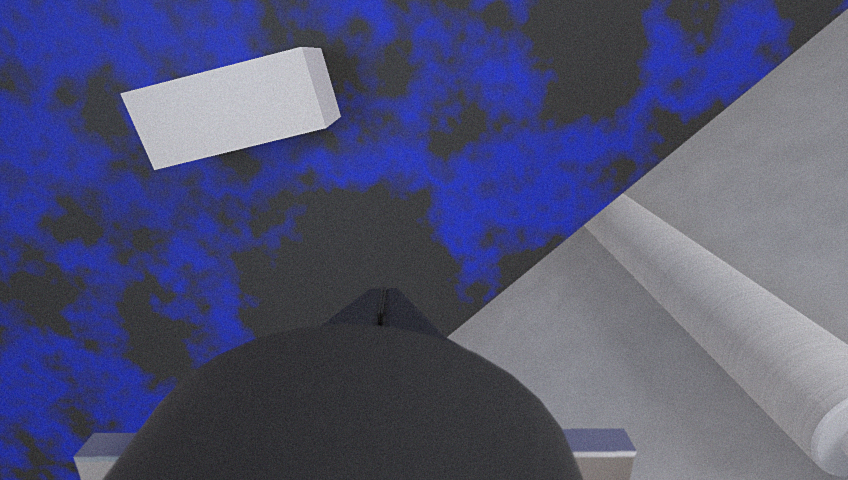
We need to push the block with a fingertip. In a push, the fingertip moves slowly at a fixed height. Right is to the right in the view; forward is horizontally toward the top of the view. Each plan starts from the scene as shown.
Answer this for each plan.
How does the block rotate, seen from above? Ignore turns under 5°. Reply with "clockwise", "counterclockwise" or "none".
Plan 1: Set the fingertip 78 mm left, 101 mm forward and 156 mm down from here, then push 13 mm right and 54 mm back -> clockwise
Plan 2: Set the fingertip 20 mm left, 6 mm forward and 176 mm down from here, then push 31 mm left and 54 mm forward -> counterclockwise
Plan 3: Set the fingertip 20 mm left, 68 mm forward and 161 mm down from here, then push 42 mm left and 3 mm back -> counterclockwise
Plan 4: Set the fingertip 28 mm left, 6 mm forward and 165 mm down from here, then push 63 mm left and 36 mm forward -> counterclockwise
